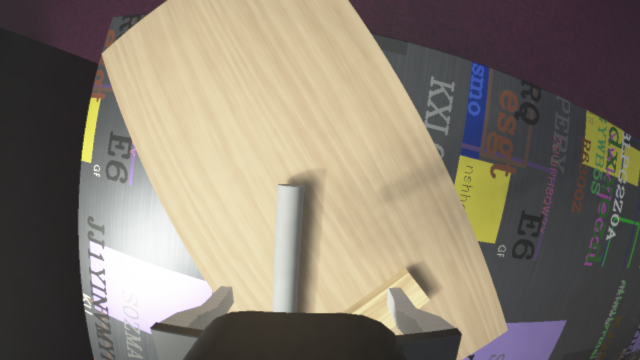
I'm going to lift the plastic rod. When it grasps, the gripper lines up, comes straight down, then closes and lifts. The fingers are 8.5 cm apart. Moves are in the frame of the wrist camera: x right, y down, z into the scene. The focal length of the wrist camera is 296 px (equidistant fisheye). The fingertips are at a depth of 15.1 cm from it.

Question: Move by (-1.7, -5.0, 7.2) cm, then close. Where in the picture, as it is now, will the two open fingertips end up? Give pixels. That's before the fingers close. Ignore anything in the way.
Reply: (236, 198) and (346, 197)

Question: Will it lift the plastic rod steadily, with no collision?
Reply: Yes.
